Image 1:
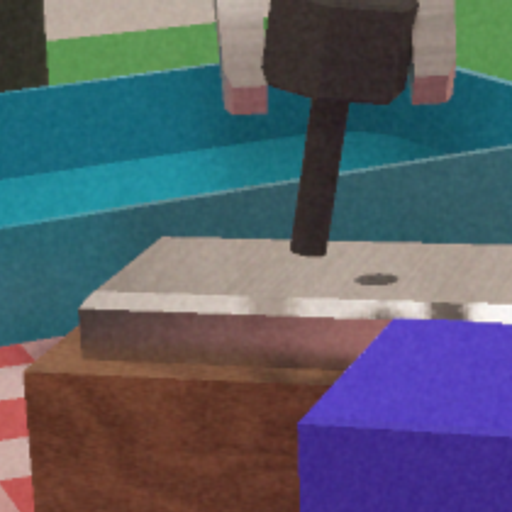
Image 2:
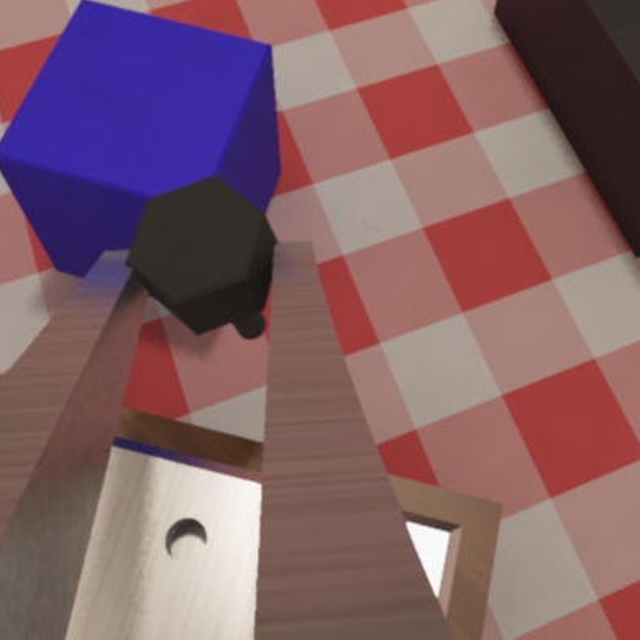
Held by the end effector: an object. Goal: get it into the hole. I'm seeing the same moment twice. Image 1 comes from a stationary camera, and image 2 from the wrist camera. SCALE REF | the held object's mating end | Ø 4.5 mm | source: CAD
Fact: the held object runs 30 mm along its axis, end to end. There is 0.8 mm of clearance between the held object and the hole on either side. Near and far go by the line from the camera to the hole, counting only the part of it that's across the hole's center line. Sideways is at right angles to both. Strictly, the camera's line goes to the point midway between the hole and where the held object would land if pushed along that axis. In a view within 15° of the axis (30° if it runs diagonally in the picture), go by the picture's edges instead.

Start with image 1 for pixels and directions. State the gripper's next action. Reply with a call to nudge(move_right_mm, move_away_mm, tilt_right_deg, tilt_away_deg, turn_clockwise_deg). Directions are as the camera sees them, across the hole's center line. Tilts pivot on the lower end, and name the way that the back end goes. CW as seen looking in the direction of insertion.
nudge(8.6, 28.1, -10, 0, 0)
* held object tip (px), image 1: [307, 252]
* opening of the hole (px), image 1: [376, 279]
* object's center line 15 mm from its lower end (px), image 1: [326, 127]
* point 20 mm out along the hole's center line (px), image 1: [375, 128]
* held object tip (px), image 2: [251, 325]
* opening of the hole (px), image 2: [186, 539]
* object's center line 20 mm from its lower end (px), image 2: [216, 270]
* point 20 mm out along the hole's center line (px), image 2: [166, 511]
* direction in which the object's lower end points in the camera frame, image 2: [0.12, 0.52, 0.85]
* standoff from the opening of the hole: 11.3 mm
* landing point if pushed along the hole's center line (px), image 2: [256, 351]
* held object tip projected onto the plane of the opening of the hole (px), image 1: [310, 342]
